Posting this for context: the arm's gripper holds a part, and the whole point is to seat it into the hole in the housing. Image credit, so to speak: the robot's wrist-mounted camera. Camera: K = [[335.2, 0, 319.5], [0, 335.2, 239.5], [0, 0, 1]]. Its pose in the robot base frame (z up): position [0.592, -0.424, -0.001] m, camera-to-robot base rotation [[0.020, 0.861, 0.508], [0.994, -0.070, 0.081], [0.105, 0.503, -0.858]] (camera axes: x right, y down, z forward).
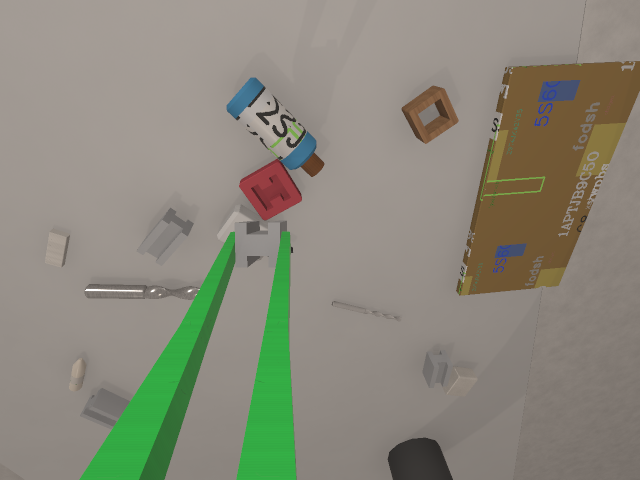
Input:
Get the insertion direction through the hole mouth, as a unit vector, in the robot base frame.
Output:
[0.00, 0.00, -1.00]
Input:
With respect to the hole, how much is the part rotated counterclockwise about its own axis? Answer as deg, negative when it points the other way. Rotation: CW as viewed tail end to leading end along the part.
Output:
-29
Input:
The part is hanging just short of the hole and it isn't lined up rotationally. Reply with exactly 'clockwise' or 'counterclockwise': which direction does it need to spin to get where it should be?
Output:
counterclockwise
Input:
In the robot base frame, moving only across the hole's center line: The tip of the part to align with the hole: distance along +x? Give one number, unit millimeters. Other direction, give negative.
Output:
0.3
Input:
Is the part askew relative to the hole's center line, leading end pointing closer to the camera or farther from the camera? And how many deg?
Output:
Farther, 25°
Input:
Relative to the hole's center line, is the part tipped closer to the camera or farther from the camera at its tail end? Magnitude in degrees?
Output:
Closer, 25°
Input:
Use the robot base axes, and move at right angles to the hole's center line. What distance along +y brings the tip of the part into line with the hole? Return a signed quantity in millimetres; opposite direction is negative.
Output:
0.0
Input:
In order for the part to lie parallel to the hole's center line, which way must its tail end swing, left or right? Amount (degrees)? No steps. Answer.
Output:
Right, 8°
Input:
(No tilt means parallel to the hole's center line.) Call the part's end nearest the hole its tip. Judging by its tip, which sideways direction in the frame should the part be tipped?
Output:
Left
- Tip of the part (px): (268, 239)
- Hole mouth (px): (271, 192)
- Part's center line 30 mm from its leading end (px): (258, 244)
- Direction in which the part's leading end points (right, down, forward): [0.00, -0.08, 1.00]
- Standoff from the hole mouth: 63.5 mm
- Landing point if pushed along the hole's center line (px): (271, 192)
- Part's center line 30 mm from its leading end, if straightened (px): (266, 273)
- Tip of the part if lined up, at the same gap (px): (268, 239)
